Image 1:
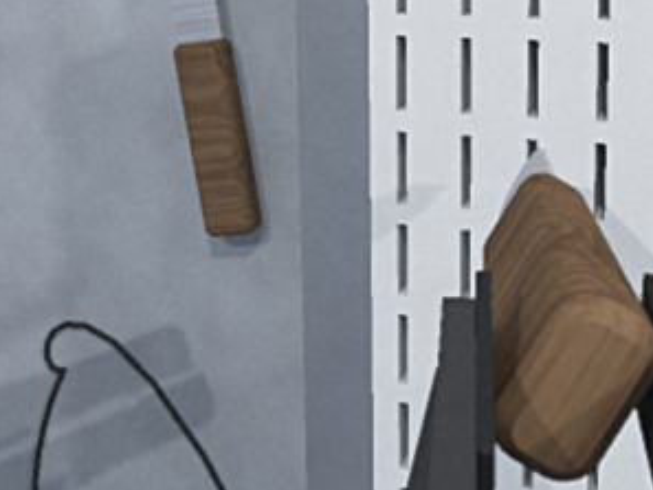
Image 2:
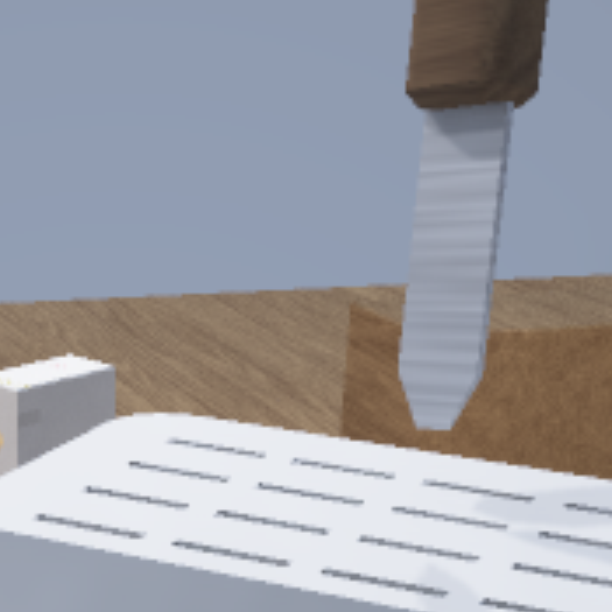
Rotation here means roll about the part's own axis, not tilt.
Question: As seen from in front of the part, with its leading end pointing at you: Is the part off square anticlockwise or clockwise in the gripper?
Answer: Anticlockwise
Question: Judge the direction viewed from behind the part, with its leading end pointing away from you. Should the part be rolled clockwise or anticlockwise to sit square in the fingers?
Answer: Anticlockwise
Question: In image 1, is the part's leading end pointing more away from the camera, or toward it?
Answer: Away
